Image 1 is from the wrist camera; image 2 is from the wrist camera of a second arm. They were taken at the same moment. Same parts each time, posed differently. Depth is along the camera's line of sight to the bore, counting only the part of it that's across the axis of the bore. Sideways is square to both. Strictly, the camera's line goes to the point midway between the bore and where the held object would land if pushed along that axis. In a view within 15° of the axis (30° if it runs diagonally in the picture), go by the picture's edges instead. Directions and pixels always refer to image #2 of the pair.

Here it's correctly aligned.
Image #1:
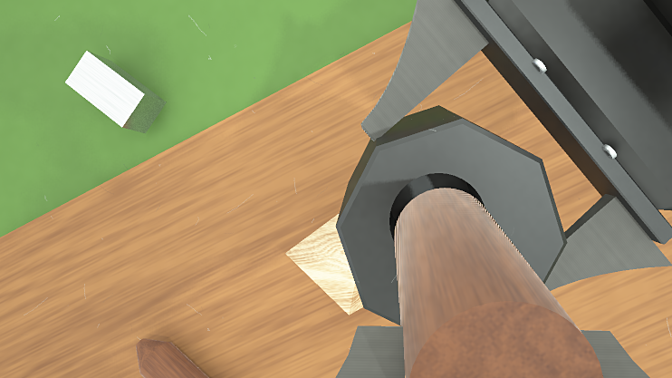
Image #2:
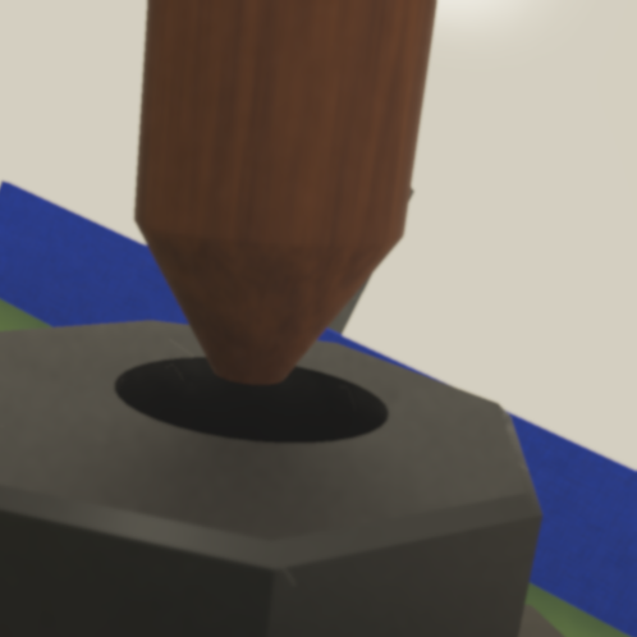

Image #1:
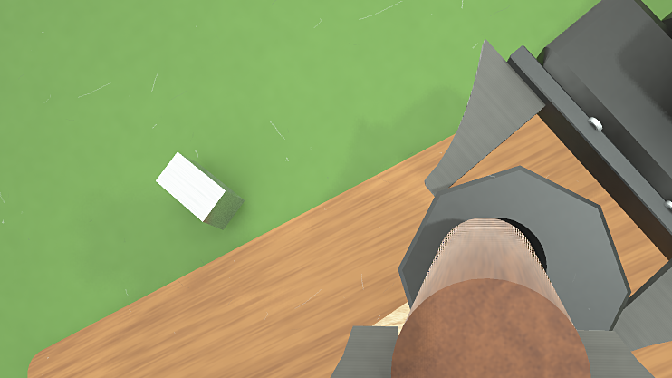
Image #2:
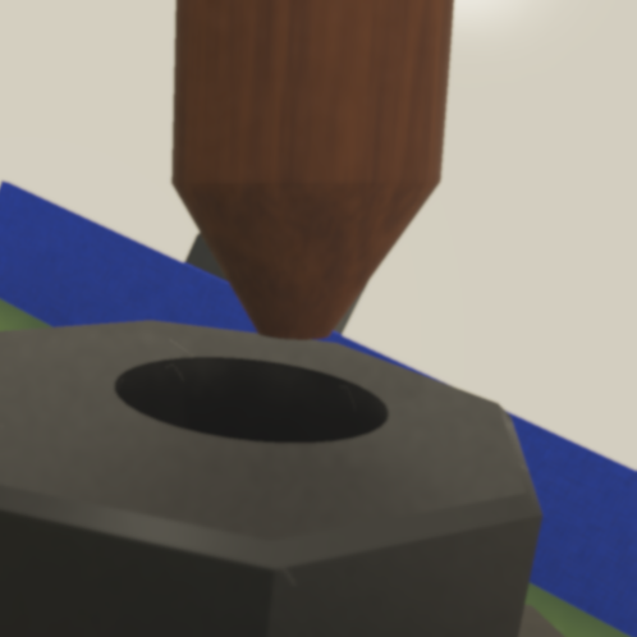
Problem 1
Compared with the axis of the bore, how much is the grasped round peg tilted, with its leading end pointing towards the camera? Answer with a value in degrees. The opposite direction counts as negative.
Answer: 5
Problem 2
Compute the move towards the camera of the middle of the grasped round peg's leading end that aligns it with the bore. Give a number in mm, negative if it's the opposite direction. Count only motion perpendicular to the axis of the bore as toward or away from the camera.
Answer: 2.4
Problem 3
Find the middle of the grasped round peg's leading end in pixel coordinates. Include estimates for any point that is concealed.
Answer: (293, 334)
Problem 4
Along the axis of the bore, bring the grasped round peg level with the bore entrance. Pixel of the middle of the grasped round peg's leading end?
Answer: (286, 391)

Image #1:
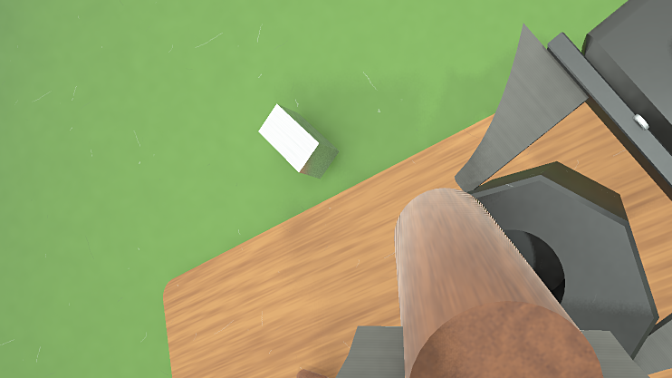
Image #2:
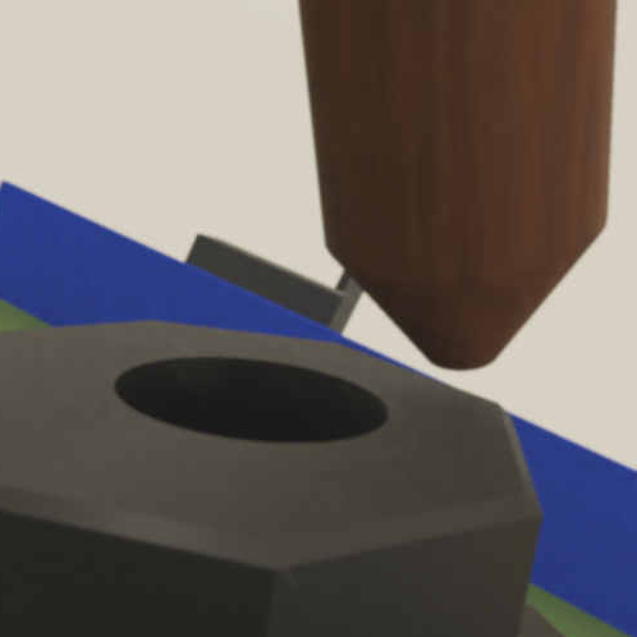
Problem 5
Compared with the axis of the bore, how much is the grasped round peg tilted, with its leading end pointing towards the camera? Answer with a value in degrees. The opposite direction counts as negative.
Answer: -17
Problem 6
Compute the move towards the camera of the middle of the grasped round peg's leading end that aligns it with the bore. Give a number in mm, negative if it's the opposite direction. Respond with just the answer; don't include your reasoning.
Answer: 13.9
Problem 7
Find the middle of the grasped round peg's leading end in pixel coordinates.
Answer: (461, 354)
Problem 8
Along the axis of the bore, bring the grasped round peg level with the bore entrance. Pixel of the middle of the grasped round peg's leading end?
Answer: (456, 383)

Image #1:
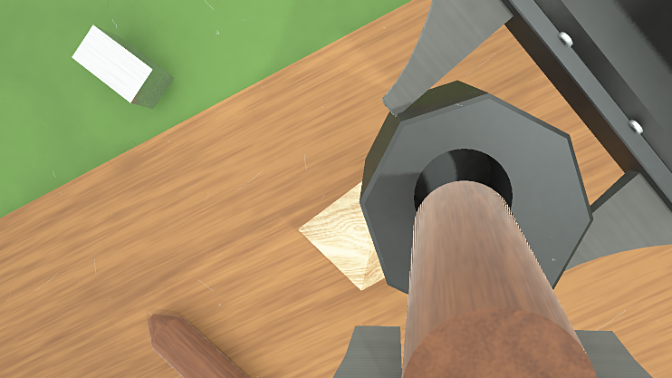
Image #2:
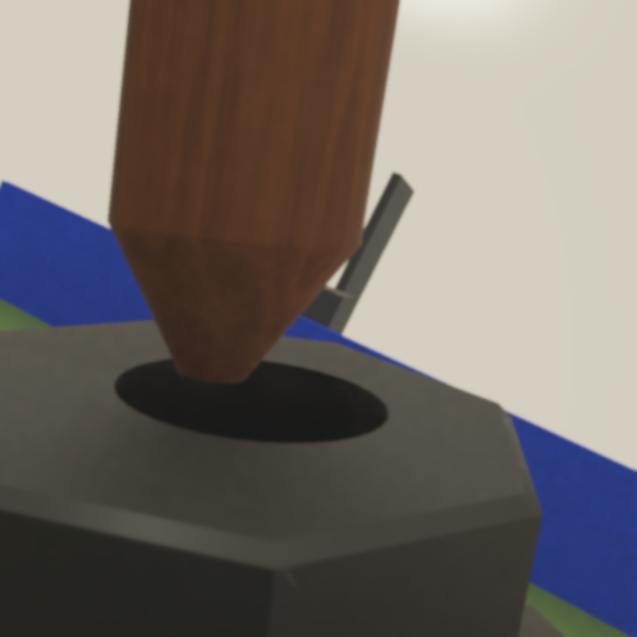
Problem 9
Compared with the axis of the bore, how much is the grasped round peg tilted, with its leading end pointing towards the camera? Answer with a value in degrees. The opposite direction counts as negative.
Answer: 4
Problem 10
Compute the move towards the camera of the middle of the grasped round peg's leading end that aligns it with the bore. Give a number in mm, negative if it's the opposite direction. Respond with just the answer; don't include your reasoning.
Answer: 2.7
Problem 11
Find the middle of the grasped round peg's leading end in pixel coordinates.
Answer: (211, 374)
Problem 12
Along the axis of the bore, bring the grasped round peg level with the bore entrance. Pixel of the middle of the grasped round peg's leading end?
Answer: (210, 382)

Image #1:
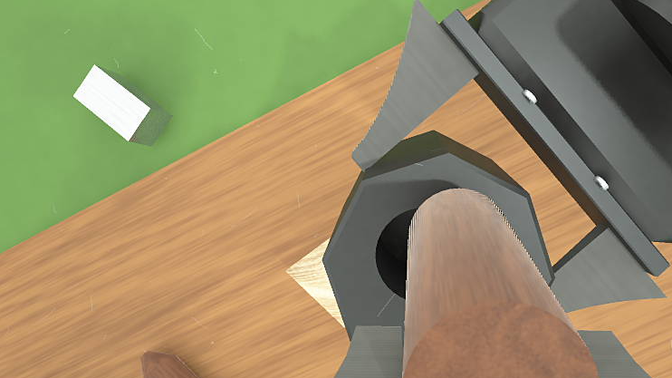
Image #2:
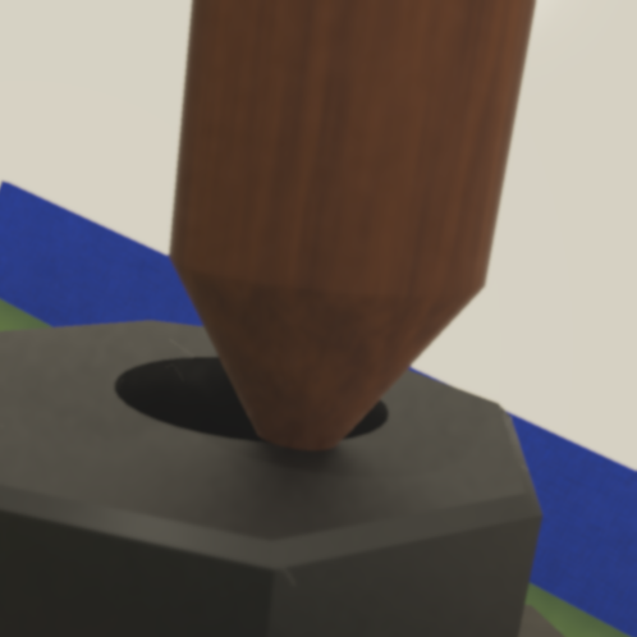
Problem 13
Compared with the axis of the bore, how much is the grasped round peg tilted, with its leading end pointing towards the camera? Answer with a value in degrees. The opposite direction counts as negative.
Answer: 2
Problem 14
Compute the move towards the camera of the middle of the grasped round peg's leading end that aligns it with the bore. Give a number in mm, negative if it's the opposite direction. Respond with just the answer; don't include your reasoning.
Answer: -11.1
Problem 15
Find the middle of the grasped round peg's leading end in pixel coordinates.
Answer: (296, 435)
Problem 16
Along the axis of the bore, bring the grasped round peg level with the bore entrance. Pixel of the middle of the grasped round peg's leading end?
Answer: (296, 438)
